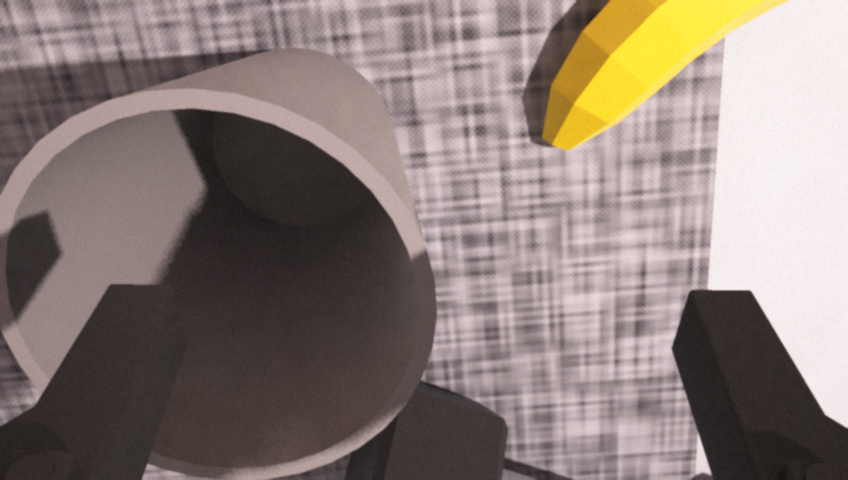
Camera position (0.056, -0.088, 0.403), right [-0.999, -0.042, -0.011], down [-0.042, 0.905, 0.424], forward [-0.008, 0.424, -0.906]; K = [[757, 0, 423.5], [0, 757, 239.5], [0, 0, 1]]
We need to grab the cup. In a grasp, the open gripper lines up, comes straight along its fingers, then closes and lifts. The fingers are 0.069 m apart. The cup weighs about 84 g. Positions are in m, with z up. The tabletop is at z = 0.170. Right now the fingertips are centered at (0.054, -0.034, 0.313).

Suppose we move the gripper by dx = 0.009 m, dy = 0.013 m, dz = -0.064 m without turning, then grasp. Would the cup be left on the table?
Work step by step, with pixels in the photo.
Open fingertips: (232, 217) and (543, 220)
Their height above the table: 0.079 m
Way in: clear.
The fingers overlap it by 0.028 m from their tips.
Width at the pads: 0.007 m
Once gripped, the pads press on it head-on.
Weight: about 84 g
Center of mass: (269, 202)
The pads can hold that.
Answer: No.

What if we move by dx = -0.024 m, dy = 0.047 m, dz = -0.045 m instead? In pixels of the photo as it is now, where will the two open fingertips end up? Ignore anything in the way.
(370, 402) and (686, 406)

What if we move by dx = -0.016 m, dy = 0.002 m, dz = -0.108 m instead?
(360, 119) and (617, 121)
